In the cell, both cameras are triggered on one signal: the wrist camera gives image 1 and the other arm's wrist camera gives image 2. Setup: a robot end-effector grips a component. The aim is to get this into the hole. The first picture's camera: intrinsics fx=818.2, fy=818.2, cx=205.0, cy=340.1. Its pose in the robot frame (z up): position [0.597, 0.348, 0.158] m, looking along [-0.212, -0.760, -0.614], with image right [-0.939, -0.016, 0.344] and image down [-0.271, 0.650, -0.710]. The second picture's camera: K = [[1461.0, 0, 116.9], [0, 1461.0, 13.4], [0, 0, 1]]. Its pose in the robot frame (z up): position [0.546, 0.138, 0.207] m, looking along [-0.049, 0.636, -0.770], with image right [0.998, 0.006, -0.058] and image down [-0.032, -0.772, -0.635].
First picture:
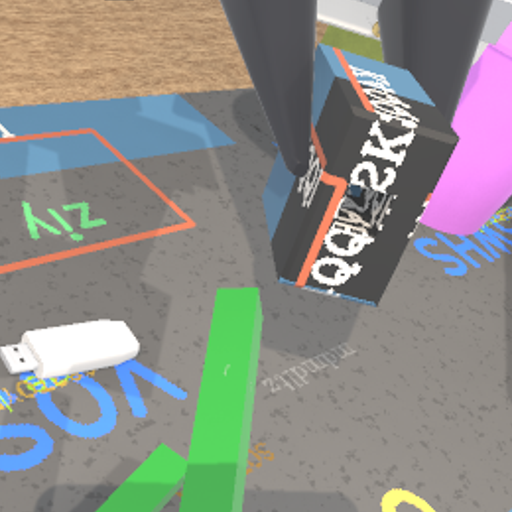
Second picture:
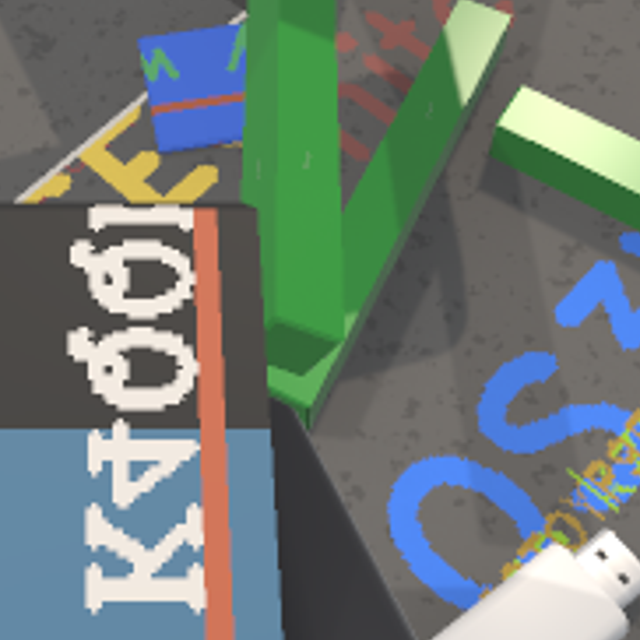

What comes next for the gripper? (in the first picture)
Tilt the component's back end 11° to the right and 8° nearer to the camera, pivoting on its tip. Roll it 25° clockwise, as seen from its back end. Move the component 28.8 mm to the right and 11.9 mm nearer to the camera. Then slide it straight in.
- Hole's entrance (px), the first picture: (363, 211)
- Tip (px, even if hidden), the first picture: (240, 302)
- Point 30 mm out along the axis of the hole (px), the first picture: (395, 288)
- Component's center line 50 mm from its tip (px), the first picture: (212, 501)
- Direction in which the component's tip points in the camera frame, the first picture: [0.12, -0.70, 0.70]
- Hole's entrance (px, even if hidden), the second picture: (125, 286)
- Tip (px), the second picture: (289, 349)
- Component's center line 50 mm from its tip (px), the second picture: (290, 26)
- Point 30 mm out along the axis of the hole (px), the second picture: (124, 16)
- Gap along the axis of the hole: 3.2 mm
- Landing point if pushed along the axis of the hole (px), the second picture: (291, 378)
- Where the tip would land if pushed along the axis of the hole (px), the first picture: (239, 294)
